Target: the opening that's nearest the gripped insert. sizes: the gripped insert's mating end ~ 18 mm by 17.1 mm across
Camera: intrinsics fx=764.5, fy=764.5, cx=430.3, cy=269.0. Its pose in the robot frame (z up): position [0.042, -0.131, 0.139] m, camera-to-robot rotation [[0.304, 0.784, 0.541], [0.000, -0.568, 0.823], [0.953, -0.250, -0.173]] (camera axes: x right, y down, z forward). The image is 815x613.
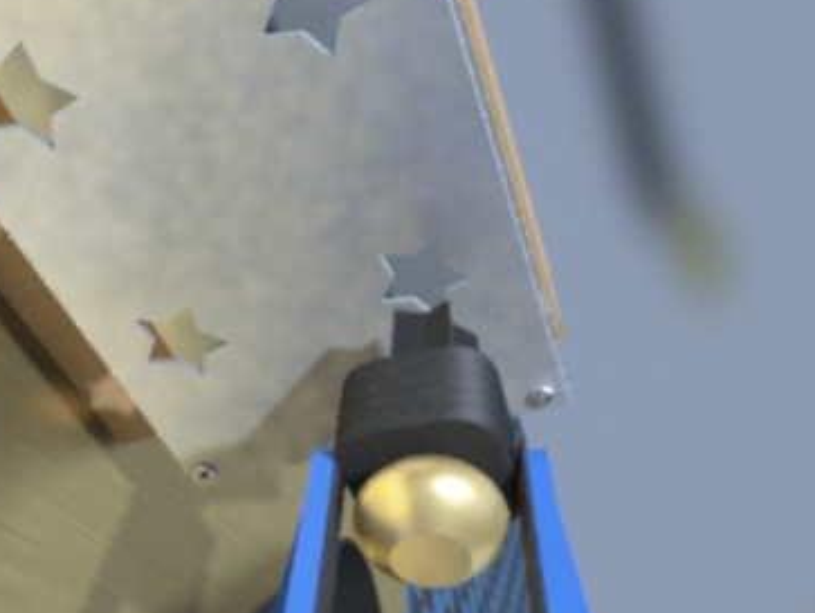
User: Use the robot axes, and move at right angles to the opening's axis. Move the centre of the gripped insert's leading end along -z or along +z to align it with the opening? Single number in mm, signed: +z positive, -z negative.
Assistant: -0.4

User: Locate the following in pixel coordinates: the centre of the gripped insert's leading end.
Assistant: (430, 332)

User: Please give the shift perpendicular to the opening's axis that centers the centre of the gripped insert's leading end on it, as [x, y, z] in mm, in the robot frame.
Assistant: [-5.1, 0.0, -0.4]

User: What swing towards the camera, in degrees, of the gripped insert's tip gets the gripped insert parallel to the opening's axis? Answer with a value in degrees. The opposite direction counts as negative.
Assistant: 0.0

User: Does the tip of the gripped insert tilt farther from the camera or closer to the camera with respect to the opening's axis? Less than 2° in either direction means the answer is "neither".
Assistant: neither

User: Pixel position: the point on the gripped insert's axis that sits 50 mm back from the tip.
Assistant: (430, 548)

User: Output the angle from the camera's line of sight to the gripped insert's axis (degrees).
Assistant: 39.3°

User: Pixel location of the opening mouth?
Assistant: (421, 279)

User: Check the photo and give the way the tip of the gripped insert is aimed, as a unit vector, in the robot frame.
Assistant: [0.00, 1.00, 0.00]

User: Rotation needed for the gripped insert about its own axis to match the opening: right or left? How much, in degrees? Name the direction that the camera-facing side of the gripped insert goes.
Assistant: left, 3.5°

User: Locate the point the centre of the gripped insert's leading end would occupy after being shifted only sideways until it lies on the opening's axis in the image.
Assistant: (421, 313)

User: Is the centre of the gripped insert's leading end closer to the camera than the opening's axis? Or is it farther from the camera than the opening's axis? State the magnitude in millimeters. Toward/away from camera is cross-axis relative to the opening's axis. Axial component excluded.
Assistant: farther, 4.7 mm

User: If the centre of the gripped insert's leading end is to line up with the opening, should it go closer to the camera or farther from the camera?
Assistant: closer

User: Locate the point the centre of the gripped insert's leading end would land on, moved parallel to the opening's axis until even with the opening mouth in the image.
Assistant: (430, 297)

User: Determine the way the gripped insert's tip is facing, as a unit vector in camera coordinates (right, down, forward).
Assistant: [0.00, -0.57, 0.82]

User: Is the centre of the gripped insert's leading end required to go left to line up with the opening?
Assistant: yes

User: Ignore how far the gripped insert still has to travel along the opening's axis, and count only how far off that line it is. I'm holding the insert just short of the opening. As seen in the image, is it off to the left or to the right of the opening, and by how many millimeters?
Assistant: To the right, 2.0 mm

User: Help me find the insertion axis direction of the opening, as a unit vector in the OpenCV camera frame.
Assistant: [0.00, -0.57, 0.82]
